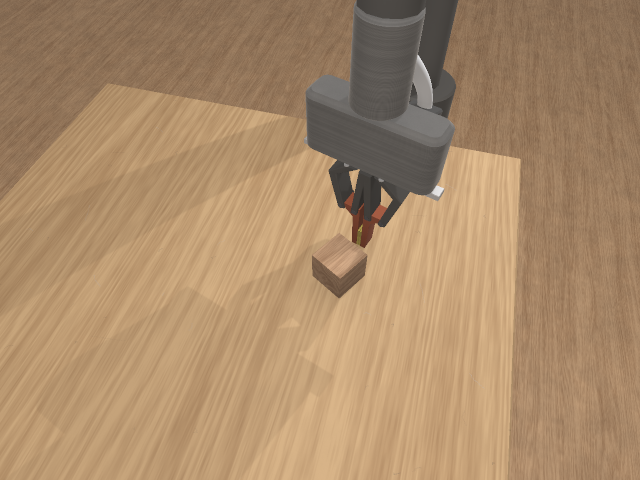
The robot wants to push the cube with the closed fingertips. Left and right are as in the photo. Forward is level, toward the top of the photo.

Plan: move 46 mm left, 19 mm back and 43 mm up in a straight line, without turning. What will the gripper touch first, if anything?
The cube
